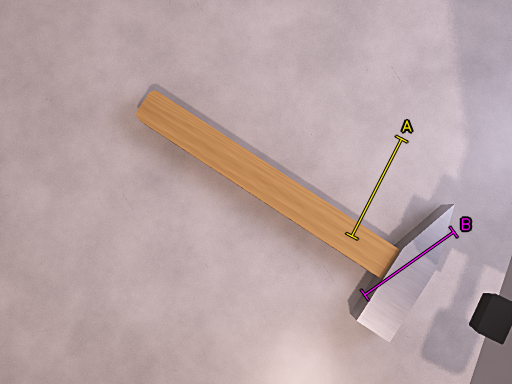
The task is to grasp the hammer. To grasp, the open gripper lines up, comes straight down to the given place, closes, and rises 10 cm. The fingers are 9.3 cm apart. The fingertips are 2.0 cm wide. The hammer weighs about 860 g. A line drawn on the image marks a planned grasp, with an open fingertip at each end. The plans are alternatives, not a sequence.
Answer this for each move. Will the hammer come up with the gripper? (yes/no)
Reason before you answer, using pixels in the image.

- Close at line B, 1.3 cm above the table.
Open fingertips: (364, 294) and (453, 232)
Way in: a finger hits the hammer at (371, 312).
Answer: no

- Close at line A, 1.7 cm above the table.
Open fingertips: (351, 236) and (401, 139)
Way in: a finger hits the hammer at (339, 236).
Answer: no
